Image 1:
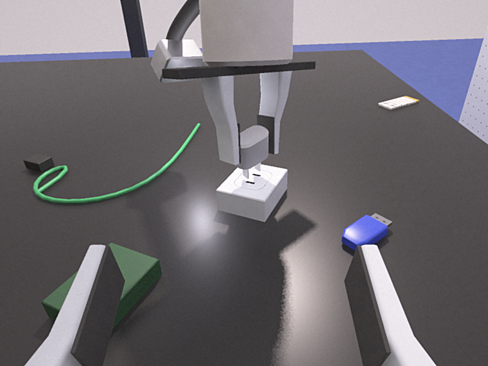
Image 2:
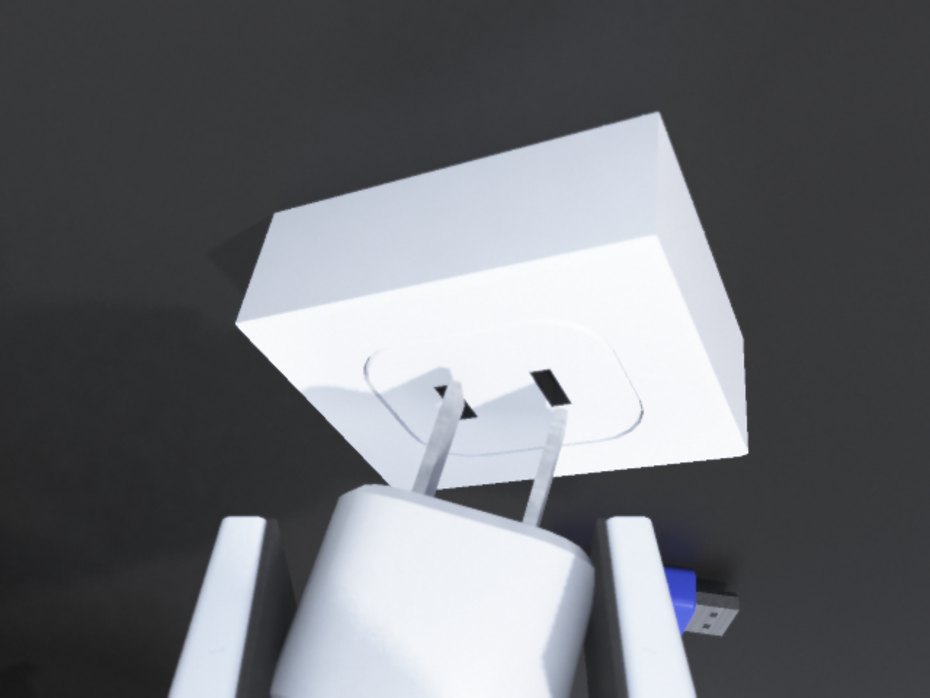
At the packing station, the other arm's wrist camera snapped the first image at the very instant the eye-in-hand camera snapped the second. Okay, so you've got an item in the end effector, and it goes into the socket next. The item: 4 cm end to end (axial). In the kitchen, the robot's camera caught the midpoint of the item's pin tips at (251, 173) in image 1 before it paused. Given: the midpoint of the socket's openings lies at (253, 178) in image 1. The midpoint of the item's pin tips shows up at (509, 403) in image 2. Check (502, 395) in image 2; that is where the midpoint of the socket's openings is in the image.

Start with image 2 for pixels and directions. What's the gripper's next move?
Tilt the item's back end 9 degrees to the right and 11 degrees nearer to the camera, pivoting on its tip. Twist it 25 degrees anticlockwise, as seen from its back end. Move the item 0.9 mm to the left and 3.1 mm further from the camera. Then slide it straight in.
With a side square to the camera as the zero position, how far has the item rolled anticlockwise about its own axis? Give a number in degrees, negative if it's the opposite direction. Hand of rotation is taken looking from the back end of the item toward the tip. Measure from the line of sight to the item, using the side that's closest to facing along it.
7
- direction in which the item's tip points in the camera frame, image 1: [0.04, 0.69, 0.72]
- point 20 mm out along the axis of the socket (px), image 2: (482, 544)
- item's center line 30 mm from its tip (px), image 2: (430, 655)
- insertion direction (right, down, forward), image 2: [0.13, -0.79, 0.60]
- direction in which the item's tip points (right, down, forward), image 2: [0.29, -0.86, 0.41]
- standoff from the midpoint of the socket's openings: 3.1 mm
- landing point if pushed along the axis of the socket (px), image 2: (512, 382)
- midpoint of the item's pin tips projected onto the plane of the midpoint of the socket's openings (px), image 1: (251, 176)
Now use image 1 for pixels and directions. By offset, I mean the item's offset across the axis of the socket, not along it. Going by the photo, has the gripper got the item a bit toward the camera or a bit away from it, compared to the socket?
A bit away from the camera, 3.0 mm.
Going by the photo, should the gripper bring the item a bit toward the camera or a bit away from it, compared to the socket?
A bit toward the camera, 3.0 mm.
